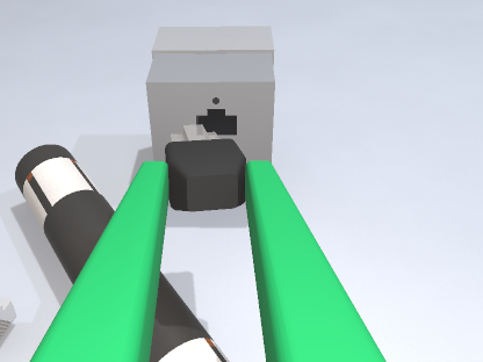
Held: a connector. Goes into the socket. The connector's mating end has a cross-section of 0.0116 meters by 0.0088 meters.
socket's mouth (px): [216, 125]
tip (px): [193, 145]
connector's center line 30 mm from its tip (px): [210, 188]
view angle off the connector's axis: 18 degrees
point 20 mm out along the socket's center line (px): [214, 166]
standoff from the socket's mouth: 19 mm
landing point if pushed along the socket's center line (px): [197, 106]

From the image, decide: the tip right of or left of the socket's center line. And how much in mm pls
left, 6 mm

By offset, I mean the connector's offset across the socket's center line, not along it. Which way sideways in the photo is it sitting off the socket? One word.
left

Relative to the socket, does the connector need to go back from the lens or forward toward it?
Back from the lens, 6 mm.

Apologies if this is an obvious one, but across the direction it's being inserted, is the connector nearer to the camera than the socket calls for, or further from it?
nearer

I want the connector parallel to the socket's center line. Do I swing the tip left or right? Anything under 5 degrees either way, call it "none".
right

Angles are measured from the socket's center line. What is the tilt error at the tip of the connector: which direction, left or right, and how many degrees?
Left, 10°

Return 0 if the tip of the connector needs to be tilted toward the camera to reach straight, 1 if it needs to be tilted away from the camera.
0
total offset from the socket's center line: 8 mm
